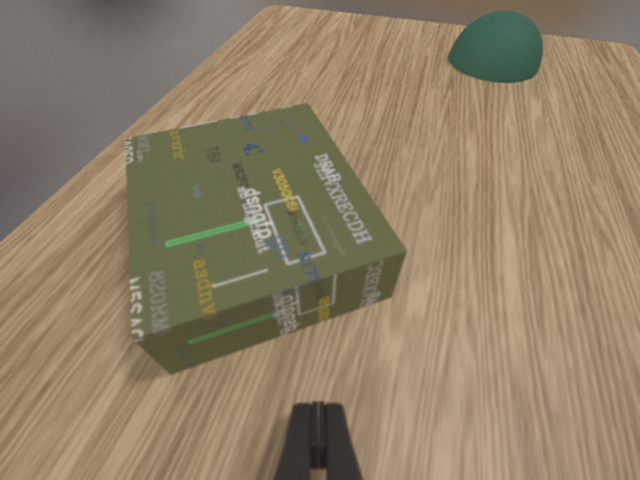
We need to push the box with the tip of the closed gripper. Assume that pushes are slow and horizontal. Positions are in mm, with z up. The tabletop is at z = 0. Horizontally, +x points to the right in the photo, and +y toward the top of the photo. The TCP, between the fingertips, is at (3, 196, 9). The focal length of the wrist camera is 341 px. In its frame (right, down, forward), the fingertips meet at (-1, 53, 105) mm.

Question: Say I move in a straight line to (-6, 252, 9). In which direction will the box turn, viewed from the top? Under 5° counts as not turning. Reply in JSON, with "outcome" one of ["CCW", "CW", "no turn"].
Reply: {"outcome": "CCW"}
